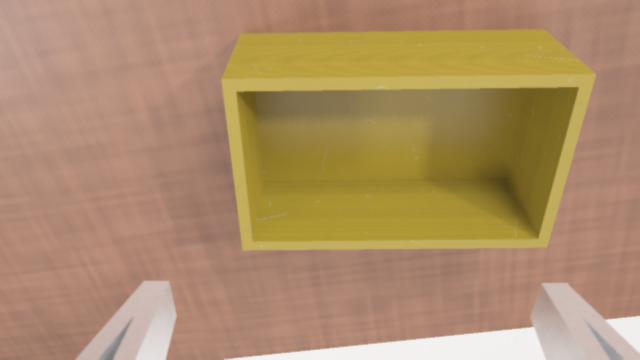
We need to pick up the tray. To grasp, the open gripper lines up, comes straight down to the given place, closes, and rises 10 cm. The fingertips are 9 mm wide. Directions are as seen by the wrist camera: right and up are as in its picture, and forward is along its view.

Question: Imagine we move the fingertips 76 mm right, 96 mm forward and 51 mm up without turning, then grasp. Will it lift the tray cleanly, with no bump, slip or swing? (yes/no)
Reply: yes
